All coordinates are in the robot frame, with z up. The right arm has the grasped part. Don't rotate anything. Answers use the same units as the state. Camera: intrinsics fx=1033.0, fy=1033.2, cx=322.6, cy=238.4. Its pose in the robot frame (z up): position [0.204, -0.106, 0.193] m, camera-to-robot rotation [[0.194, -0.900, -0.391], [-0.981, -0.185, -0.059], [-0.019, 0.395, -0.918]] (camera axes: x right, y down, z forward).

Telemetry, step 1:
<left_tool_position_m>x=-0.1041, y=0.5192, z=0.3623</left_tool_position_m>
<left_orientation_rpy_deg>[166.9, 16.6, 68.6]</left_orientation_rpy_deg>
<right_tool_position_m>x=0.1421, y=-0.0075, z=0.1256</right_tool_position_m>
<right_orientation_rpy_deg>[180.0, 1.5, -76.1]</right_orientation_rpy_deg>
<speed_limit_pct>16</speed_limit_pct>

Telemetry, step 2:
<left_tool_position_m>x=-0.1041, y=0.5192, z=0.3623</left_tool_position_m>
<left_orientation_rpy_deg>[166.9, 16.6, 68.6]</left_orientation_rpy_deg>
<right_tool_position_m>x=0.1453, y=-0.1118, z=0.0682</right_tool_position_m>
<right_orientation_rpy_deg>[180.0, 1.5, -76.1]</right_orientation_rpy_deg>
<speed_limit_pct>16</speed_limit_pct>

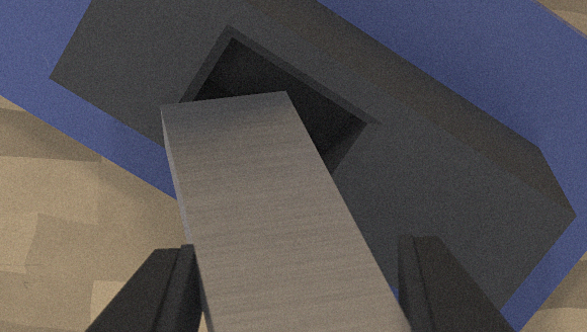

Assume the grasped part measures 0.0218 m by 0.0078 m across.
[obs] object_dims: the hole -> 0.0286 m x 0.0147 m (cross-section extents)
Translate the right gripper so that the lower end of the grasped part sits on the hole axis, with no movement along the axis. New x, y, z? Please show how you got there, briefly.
Now at x=0.1453, y=-0.1118, z=0.0682
Move by x=0.0004, y=-0.0091, z=0.0000
x: 0.1453 + 0.0004 = 0.1457
y: -0.1118 - 0.0091 = -0.1209
z: 0.0682 + 0.0000 = 0.0682
Answer: x=0.1457, y=-0.1209, z=0.0682
